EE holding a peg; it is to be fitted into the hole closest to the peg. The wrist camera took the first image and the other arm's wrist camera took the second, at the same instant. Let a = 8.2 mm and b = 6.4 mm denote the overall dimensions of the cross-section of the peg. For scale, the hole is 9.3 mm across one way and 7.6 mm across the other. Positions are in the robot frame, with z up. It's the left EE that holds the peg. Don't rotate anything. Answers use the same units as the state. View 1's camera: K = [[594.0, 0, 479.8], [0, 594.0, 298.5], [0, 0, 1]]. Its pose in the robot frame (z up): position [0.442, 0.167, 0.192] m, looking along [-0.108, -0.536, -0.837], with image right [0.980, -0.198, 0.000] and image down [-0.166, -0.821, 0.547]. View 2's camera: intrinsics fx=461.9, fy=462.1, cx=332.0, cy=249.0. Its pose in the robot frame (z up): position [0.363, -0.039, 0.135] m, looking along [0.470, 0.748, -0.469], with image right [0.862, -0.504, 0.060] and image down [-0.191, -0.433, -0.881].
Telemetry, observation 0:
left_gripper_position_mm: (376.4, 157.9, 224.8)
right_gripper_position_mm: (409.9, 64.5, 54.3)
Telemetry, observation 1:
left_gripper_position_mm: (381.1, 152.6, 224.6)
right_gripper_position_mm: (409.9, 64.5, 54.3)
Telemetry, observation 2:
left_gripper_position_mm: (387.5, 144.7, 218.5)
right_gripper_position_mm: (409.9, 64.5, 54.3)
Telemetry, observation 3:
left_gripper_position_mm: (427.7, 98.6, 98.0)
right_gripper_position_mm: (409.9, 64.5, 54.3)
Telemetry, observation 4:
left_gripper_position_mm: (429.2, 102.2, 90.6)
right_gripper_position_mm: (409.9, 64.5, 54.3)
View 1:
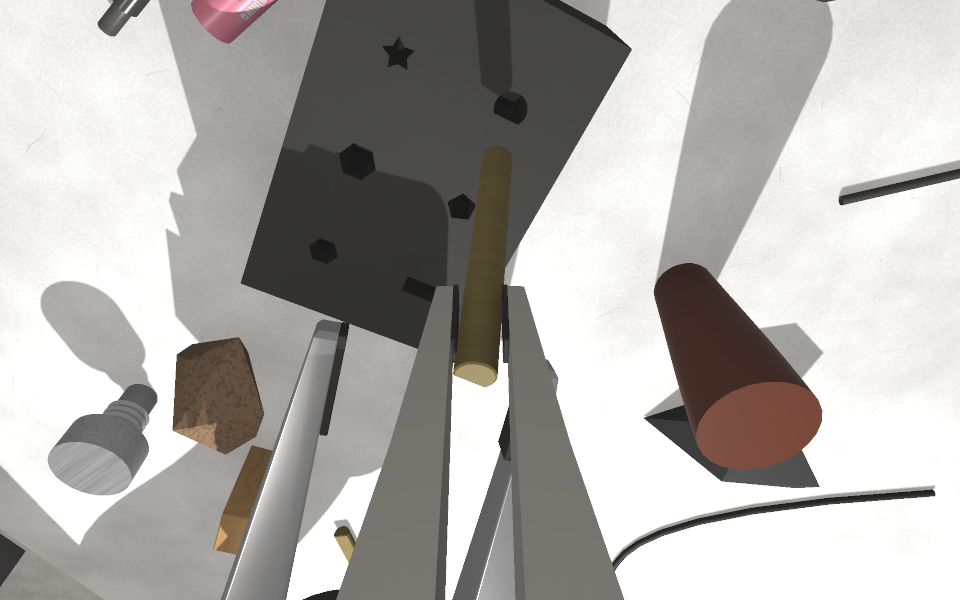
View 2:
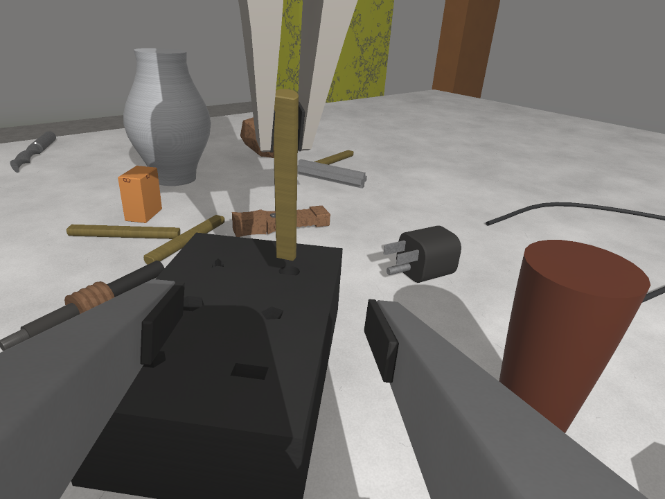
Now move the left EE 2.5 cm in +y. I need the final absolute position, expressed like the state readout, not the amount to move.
(429.2, 127.2, 90.6)
